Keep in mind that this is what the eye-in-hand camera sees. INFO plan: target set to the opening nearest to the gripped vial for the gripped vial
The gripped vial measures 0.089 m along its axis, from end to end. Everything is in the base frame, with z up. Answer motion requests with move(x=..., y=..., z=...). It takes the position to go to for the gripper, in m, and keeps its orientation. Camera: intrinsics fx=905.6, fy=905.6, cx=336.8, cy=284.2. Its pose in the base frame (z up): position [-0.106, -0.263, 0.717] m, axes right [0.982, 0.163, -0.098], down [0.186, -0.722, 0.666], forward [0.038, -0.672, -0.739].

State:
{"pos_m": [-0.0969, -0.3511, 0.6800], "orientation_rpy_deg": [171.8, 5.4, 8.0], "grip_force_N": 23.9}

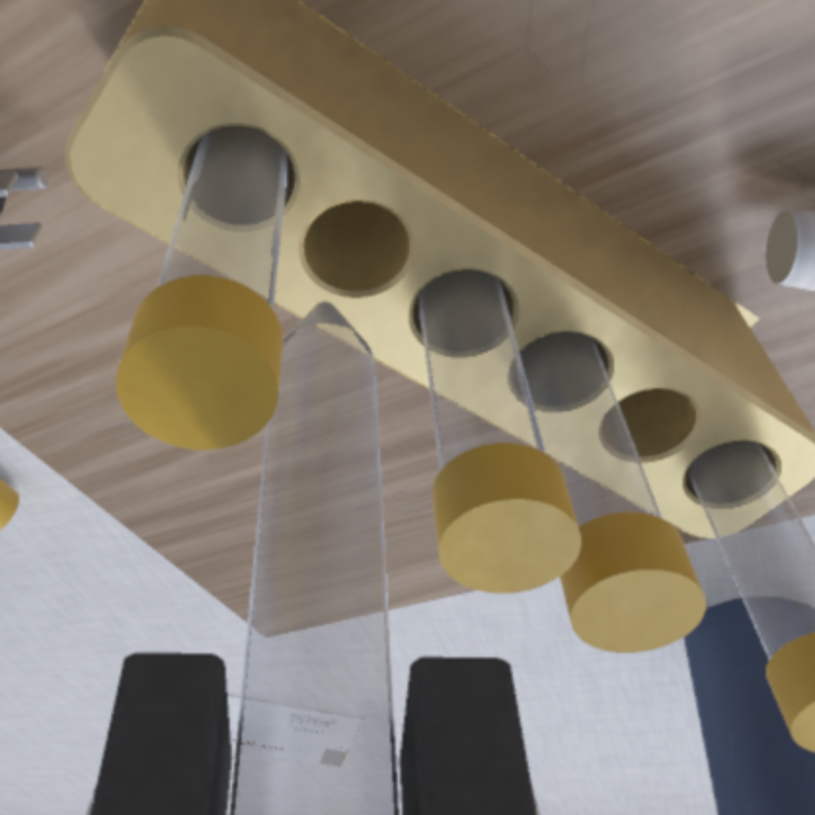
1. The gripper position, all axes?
[-0.0969, -0.3511, 0.6800]
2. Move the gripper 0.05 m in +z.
move(x=-0.0969, y=-0.3511, z=0.7300)
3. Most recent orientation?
[171.8, 5.4, 8.0]
